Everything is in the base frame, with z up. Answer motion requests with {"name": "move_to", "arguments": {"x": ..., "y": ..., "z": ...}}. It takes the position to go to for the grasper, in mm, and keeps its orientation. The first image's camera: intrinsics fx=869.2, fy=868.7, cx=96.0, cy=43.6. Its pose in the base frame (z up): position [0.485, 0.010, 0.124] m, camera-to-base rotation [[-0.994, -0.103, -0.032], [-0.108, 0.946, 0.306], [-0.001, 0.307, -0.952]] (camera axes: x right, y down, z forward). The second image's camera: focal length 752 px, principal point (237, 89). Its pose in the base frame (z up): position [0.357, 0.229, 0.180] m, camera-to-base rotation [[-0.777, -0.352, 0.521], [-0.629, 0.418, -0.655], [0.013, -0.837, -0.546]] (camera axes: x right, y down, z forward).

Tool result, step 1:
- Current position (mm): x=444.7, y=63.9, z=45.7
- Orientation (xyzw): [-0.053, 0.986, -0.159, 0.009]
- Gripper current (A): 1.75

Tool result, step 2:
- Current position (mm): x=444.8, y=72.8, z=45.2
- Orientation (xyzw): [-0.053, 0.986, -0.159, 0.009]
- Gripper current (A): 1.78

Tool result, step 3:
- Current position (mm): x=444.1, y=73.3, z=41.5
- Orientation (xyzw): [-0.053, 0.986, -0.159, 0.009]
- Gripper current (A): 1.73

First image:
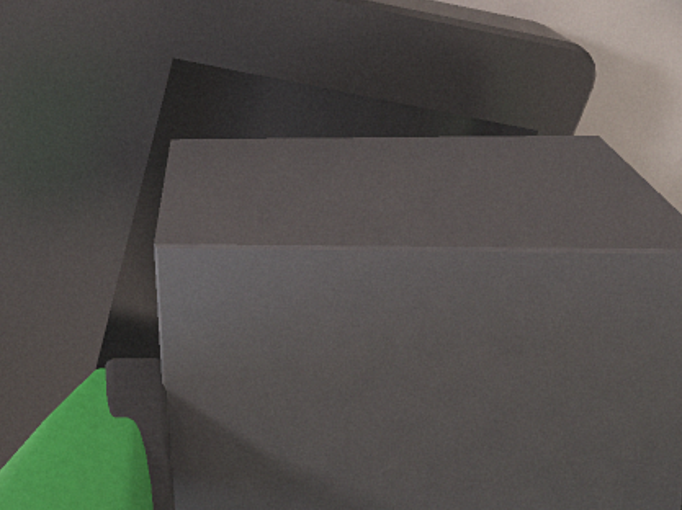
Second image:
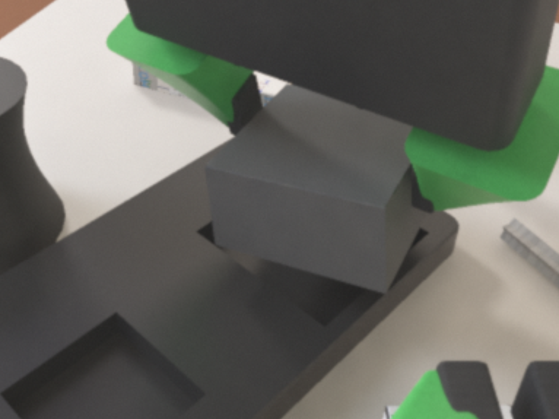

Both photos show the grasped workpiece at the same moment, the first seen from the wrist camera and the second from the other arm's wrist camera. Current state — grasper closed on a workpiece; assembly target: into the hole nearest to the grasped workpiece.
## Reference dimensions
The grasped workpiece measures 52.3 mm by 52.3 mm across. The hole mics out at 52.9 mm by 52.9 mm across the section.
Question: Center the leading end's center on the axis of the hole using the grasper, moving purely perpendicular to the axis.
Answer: {"name": "move_to", "arguments": {"x": 450.8, "y": 72.4, "z": 41.5}}

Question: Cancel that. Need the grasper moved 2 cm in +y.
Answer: {"name": "move_to", "arguments": {"x": 444.1, "y": 93.3, "z": 41.5}}

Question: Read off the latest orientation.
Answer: [-0.053, 0.986, -0.159, 0.009]
